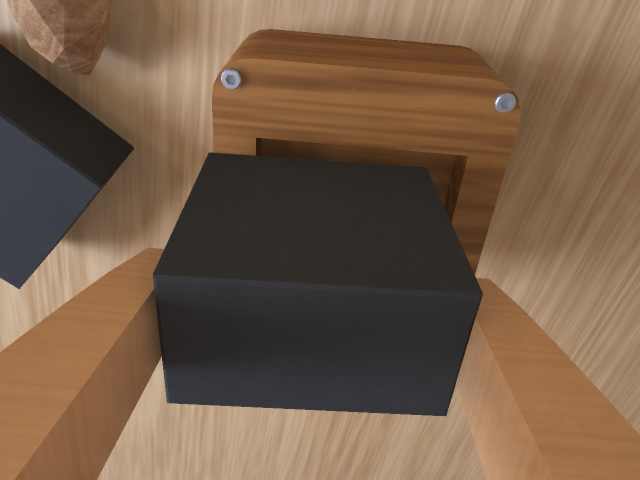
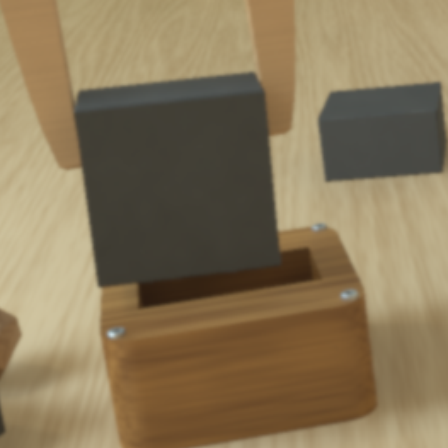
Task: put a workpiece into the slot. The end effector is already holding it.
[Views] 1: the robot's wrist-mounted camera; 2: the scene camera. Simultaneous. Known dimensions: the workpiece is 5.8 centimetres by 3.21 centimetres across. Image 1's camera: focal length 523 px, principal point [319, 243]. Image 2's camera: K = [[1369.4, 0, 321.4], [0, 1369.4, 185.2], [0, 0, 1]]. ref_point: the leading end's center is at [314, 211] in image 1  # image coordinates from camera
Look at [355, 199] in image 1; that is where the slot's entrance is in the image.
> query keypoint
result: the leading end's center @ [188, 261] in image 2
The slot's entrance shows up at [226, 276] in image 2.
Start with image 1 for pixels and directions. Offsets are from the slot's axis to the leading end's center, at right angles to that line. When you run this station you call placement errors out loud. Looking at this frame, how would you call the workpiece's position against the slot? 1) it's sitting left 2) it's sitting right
1
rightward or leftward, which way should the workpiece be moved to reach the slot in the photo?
rightward
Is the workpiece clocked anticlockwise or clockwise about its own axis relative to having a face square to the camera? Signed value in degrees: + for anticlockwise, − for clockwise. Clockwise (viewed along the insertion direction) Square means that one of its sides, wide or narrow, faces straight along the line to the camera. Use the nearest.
-4
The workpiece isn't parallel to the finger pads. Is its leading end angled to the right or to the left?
left
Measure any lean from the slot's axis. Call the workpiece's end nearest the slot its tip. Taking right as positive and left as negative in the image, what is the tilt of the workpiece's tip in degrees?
-2°
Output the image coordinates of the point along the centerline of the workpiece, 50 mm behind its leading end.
[313, 329]
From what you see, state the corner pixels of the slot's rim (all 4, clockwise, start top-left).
[256, 137], [467, 155], [443, 254], [254, 239]
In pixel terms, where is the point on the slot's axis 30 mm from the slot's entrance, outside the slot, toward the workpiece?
[358, 256]
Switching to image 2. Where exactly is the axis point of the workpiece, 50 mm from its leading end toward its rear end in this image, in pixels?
[171, 112]
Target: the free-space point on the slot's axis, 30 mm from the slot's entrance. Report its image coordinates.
[214, 190]
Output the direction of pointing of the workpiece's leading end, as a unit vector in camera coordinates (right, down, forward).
[0.08, 0.96, 0.27]
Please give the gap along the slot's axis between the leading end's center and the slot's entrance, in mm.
7.7 mm
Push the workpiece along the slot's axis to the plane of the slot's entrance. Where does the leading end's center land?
[191, 283]
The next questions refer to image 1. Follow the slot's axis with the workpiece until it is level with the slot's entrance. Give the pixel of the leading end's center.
[315, 199]
